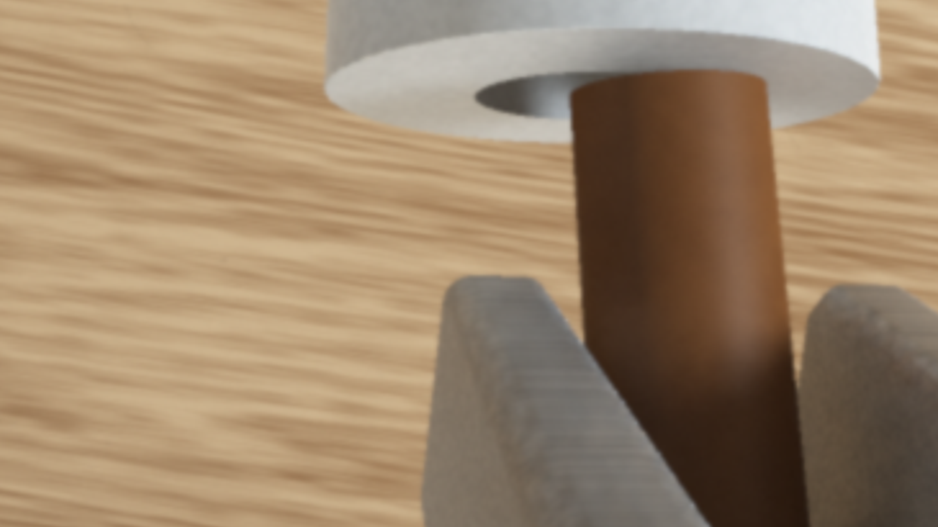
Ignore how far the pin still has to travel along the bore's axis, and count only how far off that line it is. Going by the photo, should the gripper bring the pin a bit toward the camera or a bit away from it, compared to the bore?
A bit away from the camera, 4 mm.

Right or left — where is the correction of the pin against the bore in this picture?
Left

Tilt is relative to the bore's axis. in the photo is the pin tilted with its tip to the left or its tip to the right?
left
